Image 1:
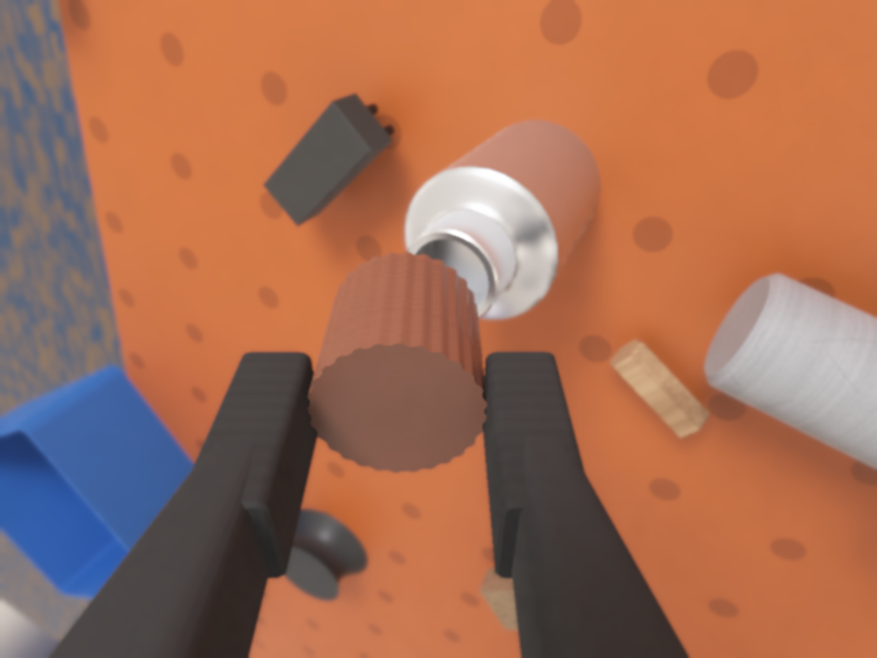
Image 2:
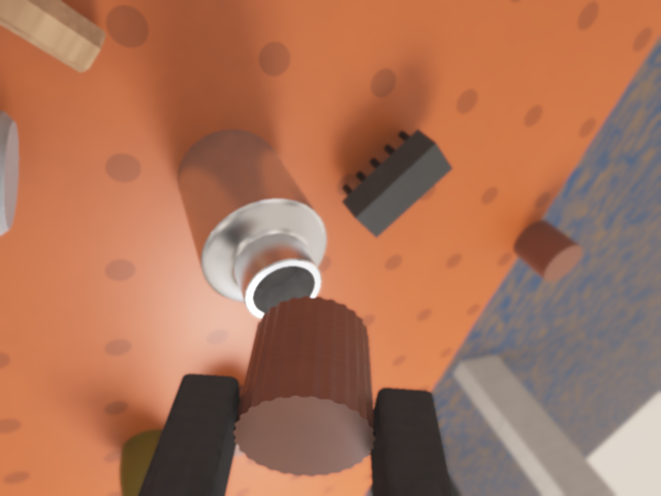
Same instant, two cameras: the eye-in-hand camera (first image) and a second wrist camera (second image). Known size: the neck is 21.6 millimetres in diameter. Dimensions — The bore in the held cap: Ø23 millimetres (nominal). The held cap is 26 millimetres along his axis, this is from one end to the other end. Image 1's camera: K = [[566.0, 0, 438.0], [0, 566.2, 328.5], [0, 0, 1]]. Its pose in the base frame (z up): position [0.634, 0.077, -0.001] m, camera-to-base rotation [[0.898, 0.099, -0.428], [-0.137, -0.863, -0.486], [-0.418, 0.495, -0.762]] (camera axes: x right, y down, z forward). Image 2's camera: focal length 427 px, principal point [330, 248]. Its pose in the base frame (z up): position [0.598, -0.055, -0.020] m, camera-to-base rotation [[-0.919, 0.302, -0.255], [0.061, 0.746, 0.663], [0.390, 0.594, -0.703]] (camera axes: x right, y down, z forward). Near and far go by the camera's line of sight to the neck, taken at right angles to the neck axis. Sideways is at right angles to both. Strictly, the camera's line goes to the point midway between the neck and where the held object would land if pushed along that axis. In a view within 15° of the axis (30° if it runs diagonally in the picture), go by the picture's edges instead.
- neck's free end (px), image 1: [448, 278]
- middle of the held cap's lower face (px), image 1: [405, 315]
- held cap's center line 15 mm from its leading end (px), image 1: [401, 367]
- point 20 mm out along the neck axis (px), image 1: [404, 325]
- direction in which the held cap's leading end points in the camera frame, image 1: [0.00, -0.59, 0.81]
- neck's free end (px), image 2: [284, 291]
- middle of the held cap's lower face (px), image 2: [312, 338]
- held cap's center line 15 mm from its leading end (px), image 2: [308, 391]
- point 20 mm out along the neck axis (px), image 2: [311, 348]
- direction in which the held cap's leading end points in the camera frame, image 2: [0.02, -0.57, 0.82]
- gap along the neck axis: 0.0173 m
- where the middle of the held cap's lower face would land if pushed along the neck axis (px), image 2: [289, 290]
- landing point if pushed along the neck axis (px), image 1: [443, 276]

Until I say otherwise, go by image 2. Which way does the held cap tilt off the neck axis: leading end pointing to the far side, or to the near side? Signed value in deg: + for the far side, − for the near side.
11.7

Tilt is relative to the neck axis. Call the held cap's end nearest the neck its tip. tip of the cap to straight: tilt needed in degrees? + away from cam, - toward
-11.7°

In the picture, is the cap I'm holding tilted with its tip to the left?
No

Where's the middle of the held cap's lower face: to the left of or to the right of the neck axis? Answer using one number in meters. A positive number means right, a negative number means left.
0.0012

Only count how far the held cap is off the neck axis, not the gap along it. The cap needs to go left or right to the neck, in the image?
Left
